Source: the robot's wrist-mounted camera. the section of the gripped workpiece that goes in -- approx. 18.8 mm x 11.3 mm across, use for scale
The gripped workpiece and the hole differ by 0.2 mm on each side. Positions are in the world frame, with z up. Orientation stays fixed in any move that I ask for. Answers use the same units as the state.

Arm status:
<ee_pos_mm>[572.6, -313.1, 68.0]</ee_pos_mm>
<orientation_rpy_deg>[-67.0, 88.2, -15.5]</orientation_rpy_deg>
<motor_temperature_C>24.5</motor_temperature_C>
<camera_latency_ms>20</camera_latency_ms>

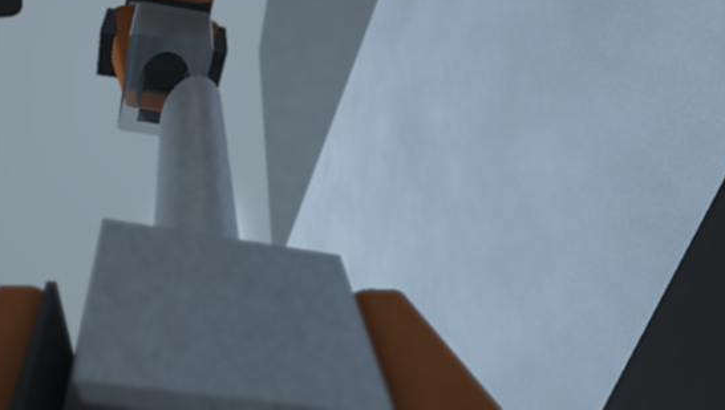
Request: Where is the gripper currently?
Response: [572.6, -313.1, 68.0]
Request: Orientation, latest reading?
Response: [-67.0, 88.2, -15.5]
